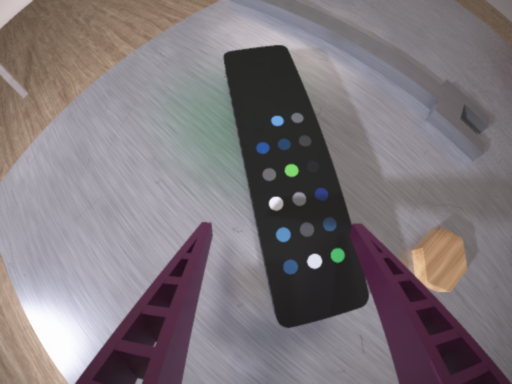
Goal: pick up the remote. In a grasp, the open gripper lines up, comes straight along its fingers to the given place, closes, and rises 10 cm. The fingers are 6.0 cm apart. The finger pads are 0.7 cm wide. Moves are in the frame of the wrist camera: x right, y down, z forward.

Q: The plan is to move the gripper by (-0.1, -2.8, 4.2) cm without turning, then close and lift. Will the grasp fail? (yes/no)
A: yes
